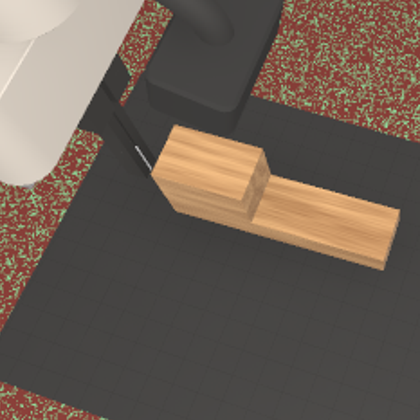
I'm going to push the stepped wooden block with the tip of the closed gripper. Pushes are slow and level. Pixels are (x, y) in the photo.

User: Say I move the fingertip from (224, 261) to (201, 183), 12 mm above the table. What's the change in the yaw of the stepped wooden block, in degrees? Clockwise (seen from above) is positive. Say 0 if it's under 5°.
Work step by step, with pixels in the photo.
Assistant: In the photo, it goes mostly up.
The center of mass is at (256, 196). Projected to the push's height, it's at (257, 200).
The push's line passes left of the center of mass.
Pushing up, left of the center of mass, turns it clockwise.
Answer: 19
